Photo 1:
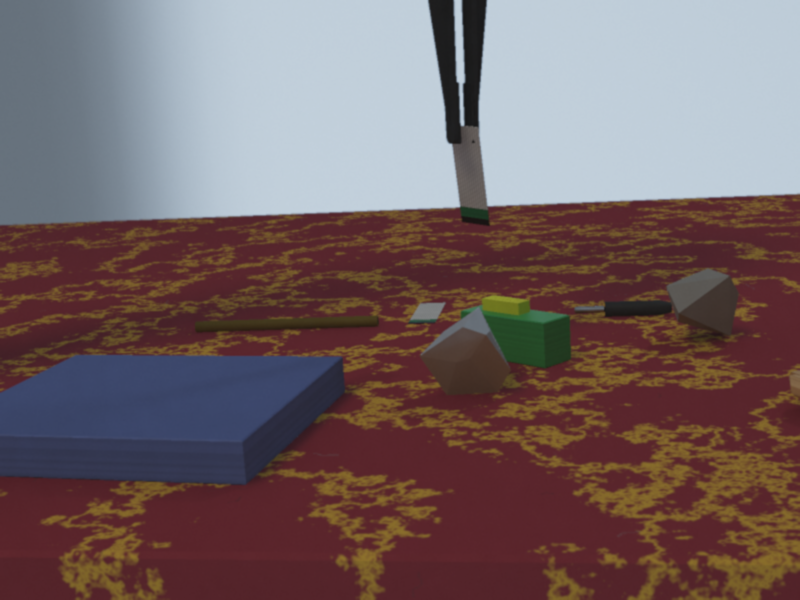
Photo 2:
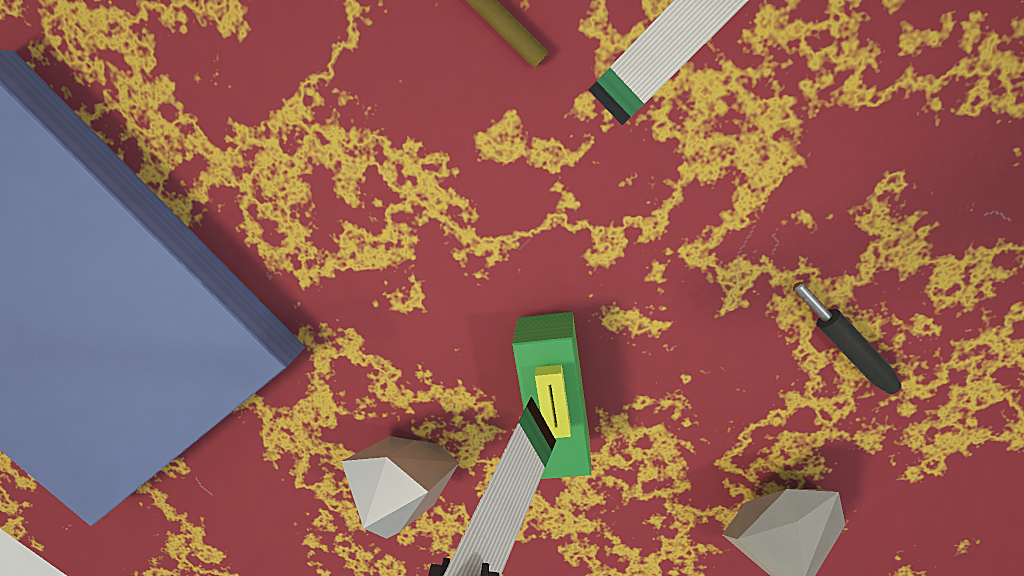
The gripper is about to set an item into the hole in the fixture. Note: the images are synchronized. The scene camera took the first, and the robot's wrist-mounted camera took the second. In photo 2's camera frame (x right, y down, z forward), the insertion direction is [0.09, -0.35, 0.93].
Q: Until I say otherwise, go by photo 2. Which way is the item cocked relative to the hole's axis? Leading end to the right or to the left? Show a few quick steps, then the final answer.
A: Leading end at (543, 419)
30 mm back along its center line: (504, 507)
If it were straight, that would be at (538, 489)
The difference has a component of 33.5 px to the left
At about 4.2 px/mm, that's 33.5 / 4.2 = 8.0 mm
Its rear end leans asin(8.0 / 30) = 15° that way, so its leading end points to the right
=> right

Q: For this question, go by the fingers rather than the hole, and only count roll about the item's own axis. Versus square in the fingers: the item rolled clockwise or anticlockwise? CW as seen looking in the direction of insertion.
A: anticlockwise

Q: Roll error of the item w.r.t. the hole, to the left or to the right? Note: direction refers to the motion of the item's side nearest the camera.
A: left

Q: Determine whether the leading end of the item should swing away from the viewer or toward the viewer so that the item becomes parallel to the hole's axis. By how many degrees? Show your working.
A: Leading end at (543, 419)
30 mm back along its center line: (504, 507)
If it were straight, that would be at (538, 489)
The difference has a component of 26.3 px away from the viewer
At about 3.42 px/mm, that's 26.3 / 3.42 = 7.7 mm
Its rear end leans asin(7.7 / 30) = 15° that way, so its leading end points toward the viewer
=> 15 deg away

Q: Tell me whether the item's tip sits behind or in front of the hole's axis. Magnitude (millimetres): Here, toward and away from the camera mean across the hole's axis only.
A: 19.7 mm in front

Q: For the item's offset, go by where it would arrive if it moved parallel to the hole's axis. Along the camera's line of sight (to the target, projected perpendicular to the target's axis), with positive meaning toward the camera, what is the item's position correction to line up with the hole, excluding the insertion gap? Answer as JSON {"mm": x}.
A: {"mm": -19.7}
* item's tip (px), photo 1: (475, 223)
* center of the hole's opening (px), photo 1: (505, 299)
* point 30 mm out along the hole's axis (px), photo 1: (503, 243)
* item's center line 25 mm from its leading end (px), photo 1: (470, 183)
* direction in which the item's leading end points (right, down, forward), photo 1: [0.14, 0.83, 0.54]
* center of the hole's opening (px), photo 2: (553, 406)
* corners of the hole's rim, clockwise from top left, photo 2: (548, 385), (551, 385), (557, 427), (554, 428)
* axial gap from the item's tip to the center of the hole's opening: 39.4 mm
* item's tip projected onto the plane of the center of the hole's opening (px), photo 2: (548, 356)
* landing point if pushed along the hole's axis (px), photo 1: (479, 295)
